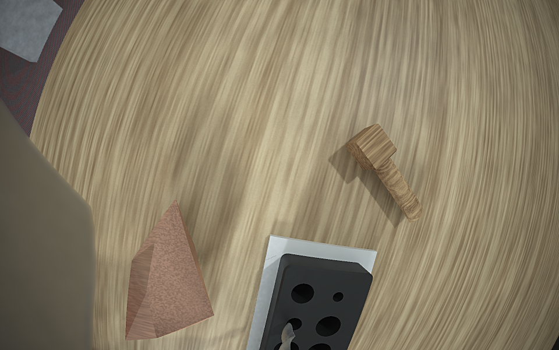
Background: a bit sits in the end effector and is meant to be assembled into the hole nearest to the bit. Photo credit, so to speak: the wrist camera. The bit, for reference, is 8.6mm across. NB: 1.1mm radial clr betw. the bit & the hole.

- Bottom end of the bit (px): [289, 328]
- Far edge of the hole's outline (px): [295, 330]
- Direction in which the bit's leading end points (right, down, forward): [0.11, 0.06, 0.99]
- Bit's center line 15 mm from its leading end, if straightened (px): [292, 341]
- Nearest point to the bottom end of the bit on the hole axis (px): [294, 327]
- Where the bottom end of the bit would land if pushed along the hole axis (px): [288, 324]
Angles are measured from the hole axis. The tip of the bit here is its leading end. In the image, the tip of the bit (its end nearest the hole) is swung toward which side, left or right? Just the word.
right
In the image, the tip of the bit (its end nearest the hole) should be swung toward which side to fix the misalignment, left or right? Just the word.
left
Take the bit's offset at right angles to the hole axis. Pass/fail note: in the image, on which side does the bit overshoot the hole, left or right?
Left
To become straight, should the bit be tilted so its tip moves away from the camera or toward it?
It should be tilted so its tip moves toward the camera.
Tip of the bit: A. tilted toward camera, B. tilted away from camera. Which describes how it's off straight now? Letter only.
B
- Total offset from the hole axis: 3.5 mm
